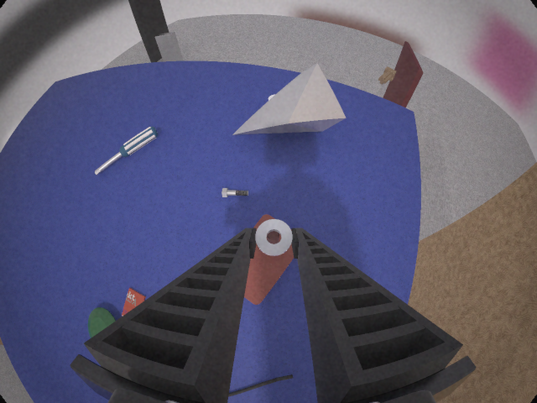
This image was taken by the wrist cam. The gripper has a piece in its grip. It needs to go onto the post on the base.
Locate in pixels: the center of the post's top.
(273, 233)

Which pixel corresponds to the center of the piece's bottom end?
(273, 238)

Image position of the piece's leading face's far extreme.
(273, 221)

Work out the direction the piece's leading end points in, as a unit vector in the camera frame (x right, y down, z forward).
[0.03, 0.41, 0.91]

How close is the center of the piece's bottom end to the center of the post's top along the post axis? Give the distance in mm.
0.5 mm

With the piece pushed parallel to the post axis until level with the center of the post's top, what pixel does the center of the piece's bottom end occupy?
(273, 238)

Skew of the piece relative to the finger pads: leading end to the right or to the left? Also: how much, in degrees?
Hard to tell from this view: somewhere between 20° left and 18° right. I'd look again from closer, or from another side.

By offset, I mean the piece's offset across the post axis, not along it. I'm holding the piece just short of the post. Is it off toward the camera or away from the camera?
It's off toward the camera.

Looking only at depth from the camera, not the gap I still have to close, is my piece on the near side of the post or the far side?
It's on the near side.

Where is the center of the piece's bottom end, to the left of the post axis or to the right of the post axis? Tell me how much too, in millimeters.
Right, 0.5 mm
